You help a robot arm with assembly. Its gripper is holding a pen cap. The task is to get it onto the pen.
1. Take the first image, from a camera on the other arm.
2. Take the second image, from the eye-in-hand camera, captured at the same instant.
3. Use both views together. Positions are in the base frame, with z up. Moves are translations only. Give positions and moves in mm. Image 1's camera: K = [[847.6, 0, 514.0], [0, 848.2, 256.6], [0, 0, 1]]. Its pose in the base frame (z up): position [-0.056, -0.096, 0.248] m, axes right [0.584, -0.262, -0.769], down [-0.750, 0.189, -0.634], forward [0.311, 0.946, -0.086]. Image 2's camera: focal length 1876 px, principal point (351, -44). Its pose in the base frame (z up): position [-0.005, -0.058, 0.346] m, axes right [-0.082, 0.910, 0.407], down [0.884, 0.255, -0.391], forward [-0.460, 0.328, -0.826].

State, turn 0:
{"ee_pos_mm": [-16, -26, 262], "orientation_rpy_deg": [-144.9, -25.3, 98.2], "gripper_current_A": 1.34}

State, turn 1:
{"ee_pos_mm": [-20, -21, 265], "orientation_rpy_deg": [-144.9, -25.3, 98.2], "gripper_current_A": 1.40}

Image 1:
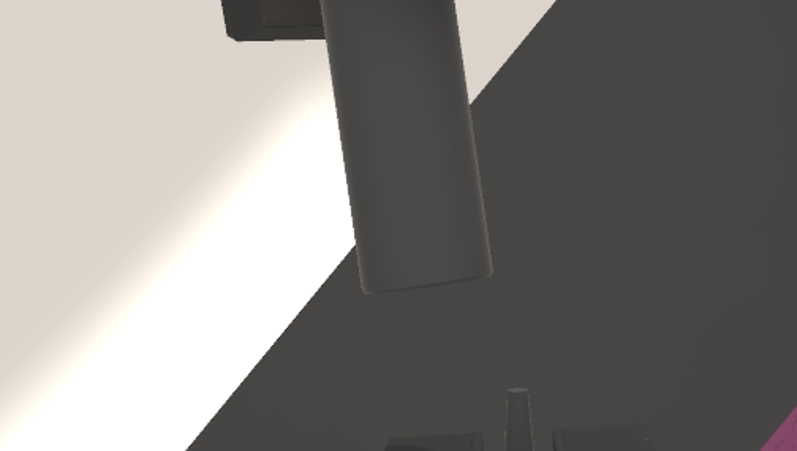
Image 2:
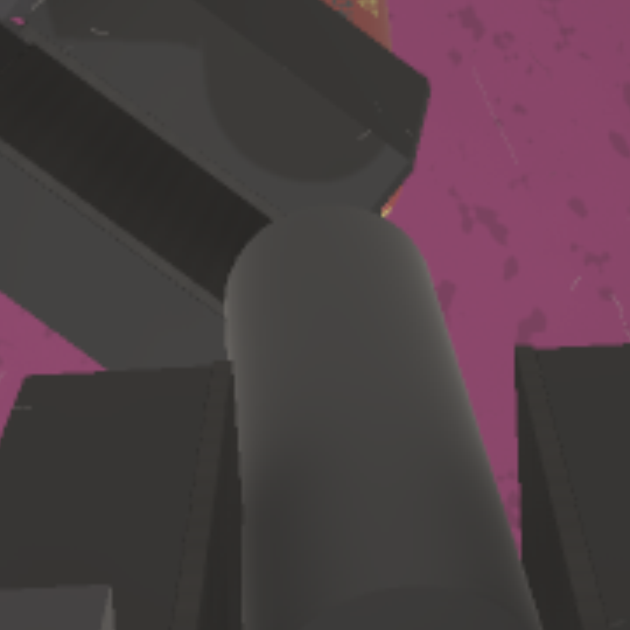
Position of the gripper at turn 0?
[-16, -26, 262]

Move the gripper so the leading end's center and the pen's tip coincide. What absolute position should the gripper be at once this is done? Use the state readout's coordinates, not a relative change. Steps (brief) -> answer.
Now at [-20, -21, 265]
Move by [-1, 7, -14]
x: -20 - 1 = -21
y: -21 + 7 = -14
z: 265 - 14 = 251
=> [-21, -14, 251]

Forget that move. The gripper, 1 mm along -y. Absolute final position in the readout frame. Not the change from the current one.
[-20, -22, 265]
